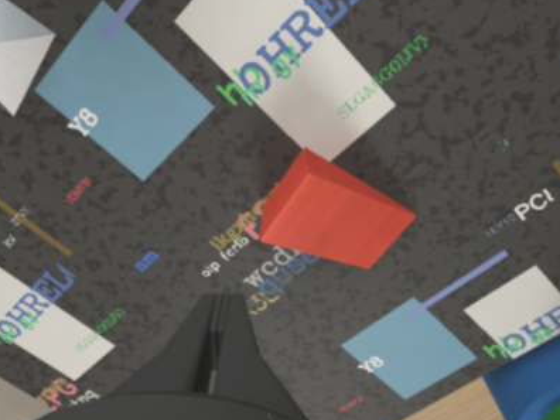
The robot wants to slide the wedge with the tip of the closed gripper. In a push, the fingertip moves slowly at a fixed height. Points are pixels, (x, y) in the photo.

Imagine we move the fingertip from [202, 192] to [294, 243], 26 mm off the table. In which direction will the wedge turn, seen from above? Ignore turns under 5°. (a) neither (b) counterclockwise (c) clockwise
b
